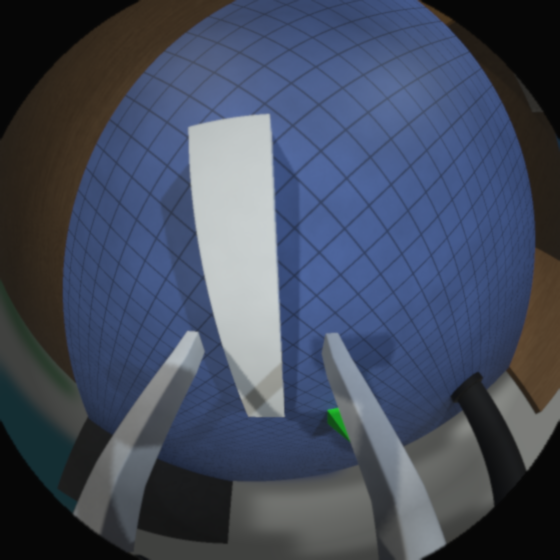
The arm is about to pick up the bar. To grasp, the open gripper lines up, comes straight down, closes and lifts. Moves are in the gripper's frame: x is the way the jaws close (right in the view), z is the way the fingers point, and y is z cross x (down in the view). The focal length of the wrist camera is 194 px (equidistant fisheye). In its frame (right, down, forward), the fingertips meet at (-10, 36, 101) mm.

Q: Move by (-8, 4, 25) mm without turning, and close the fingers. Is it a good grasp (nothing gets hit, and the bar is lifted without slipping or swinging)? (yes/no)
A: yes
